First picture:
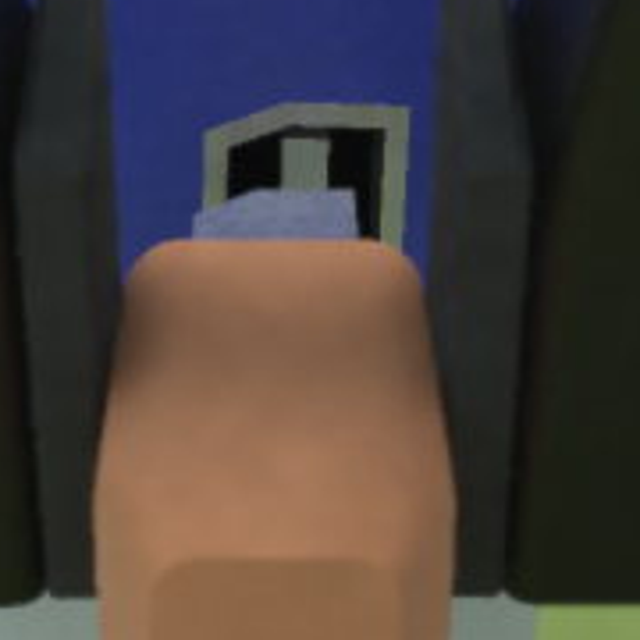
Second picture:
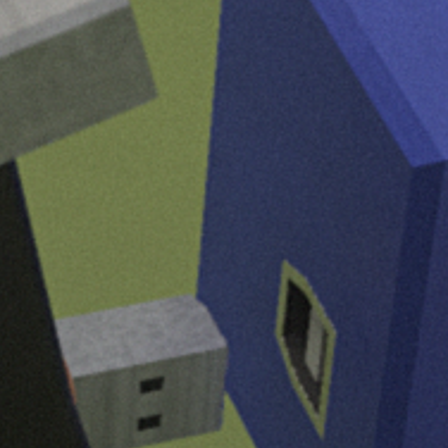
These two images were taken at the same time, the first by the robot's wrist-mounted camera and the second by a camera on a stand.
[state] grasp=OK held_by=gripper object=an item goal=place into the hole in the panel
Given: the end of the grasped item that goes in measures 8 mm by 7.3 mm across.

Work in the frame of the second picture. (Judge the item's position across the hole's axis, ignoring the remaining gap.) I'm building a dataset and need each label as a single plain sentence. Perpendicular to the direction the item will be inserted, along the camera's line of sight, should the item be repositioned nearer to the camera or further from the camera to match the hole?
It should be repositioned nearer to the camera.
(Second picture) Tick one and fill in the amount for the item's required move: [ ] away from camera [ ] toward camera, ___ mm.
Toward camera, 2 mm
